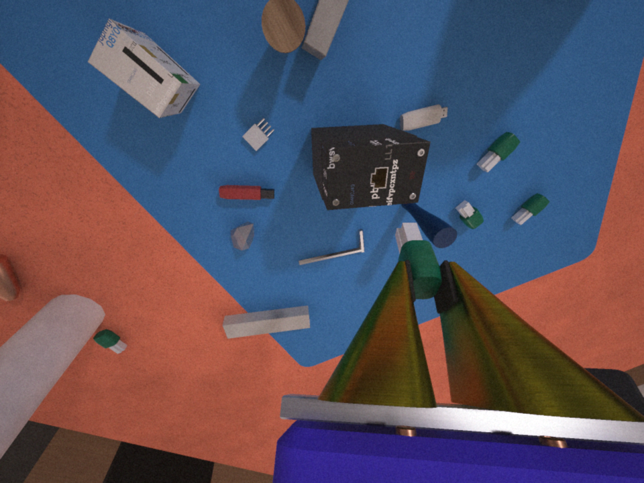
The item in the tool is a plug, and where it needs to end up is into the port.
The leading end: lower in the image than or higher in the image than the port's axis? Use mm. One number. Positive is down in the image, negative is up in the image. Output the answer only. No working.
14
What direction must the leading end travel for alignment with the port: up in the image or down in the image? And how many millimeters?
14 mm up
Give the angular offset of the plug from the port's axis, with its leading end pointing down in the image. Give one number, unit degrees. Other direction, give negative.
-11.8
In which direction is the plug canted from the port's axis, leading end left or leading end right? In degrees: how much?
10.8 degrees right
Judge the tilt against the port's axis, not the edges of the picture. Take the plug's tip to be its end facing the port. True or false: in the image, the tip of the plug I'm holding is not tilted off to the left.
True
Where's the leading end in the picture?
(407, 231)
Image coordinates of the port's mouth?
(380, 178)
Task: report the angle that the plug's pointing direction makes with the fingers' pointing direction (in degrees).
15.4
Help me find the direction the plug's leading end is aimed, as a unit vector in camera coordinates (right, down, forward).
[0.07, -0.69, 0.72]
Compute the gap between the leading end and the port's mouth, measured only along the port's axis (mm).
41
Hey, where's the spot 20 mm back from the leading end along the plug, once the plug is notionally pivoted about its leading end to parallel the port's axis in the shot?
(427, 254)
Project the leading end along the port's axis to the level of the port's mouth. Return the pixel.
(379, 199)
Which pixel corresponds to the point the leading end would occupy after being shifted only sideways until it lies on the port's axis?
(410, 205)
